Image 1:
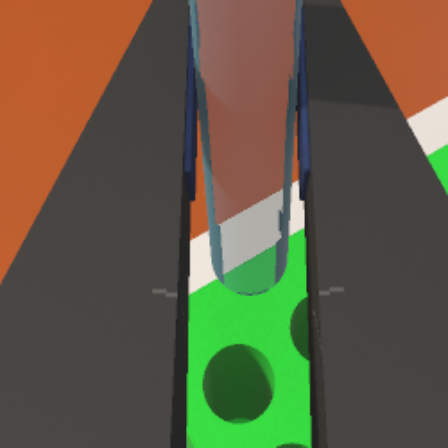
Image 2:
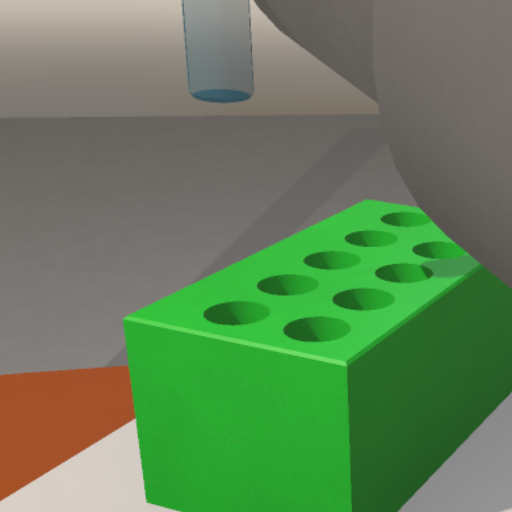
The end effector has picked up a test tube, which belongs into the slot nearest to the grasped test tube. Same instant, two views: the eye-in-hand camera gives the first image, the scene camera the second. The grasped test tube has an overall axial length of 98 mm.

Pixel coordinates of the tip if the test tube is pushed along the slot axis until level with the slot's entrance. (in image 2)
x=238, y=305
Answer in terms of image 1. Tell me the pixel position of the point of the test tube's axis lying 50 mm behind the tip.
x=247, y=103
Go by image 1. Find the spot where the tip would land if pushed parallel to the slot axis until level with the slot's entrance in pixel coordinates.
x=249, y=360
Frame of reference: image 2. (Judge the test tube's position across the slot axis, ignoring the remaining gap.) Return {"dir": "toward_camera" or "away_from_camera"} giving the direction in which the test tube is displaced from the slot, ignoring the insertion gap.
{"dir": "away_from_camera"}
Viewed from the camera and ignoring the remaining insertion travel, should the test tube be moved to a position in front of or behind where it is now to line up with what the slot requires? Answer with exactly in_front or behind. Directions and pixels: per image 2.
in_front
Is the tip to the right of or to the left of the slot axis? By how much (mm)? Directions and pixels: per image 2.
Right, 0.4 mm
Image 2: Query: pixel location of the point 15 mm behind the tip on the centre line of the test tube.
x=217, y=18
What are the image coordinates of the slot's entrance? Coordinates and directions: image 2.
x=237, y=312
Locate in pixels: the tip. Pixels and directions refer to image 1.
x=249, y=257
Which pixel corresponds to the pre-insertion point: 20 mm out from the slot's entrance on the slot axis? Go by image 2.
x=230, y=223
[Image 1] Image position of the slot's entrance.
x=238, y=382
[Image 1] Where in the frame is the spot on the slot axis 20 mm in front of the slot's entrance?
x=237, y=342
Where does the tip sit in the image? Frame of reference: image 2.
x=221, y=95
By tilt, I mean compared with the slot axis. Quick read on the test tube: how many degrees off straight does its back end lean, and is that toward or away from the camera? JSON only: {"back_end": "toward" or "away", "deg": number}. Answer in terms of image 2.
{"back_end": "toward", "deg": 3}
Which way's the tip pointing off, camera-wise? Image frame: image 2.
Away from the camera.
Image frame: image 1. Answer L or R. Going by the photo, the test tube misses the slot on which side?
R
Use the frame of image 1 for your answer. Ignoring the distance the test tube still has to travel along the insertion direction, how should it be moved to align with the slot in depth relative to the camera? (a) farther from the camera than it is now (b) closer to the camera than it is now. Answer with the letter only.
b
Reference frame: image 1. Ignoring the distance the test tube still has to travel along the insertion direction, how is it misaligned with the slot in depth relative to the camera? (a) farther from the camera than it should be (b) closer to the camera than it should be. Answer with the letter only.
a
